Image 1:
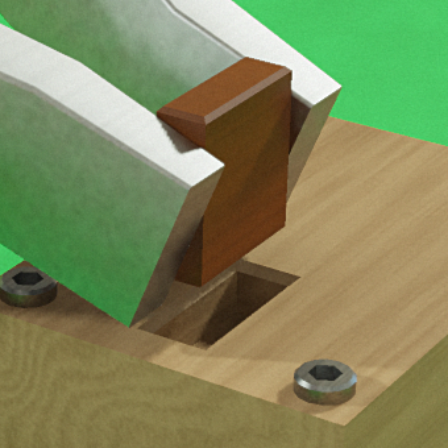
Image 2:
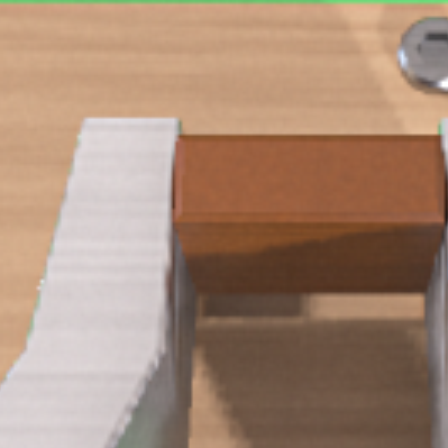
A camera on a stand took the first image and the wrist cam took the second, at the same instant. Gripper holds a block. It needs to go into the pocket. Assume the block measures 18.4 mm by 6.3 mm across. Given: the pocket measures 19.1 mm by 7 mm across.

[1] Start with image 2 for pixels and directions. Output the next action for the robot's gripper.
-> It's lined up and straight, so push it straight in.
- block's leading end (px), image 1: (220, 253)
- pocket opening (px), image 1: (220, 302)
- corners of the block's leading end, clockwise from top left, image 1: (160, 275), (240, 220), (278, 231), (199, 287)
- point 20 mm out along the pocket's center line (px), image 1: (224, 142)
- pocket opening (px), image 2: (313, 275)
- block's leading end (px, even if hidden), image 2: (311, 258)
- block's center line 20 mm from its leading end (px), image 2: (309, 177)
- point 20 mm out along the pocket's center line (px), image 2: (314, 202)
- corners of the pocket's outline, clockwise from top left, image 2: (201, 235), (425, 235), (427, 315), (200, 315)
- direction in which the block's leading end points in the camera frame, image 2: [0.01, 0.27, 0.96]
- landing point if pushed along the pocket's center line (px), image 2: (311, 278)
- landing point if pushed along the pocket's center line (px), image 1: (219, 300)
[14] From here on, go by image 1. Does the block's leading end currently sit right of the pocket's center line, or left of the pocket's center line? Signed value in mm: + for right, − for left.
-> 0
